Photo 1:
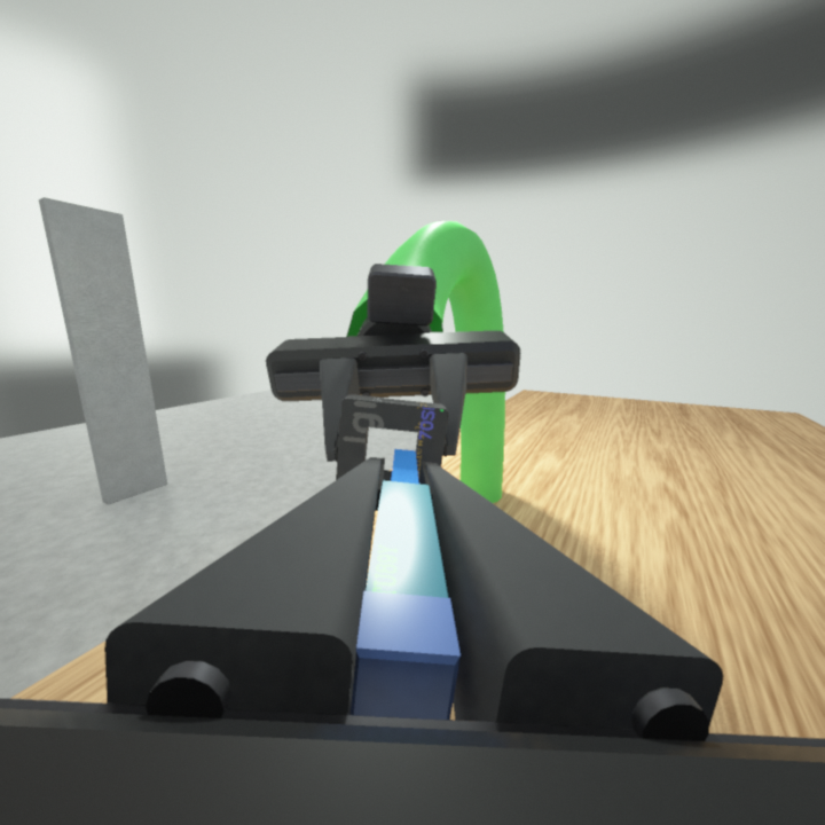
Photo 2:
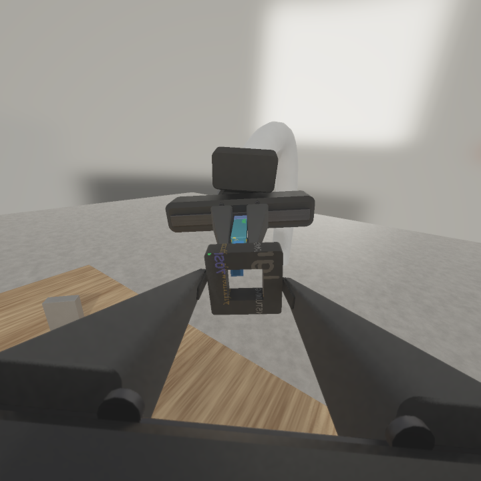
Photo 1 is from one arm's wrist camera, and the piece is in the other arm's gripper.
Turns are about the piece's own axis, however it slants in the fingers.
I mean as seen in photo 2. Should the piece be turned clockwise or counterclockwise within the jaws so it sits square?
Clockwise
